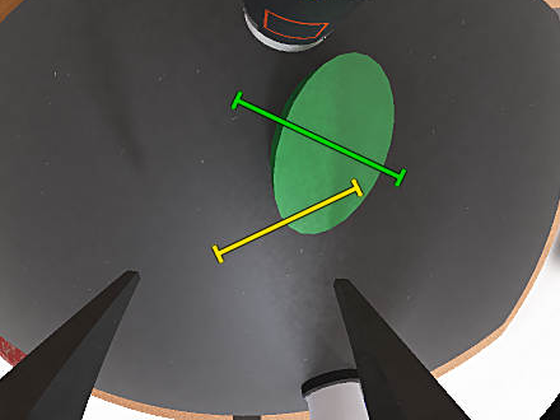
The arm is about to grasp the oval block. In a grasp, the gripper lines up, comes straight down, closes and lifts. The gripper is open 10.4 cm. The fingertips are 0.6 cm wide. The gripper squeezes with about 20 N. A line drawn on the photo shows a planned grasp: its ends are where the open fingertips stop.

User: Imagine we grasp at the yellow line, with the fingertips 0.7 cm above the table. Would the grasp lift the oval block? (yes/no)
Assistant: no
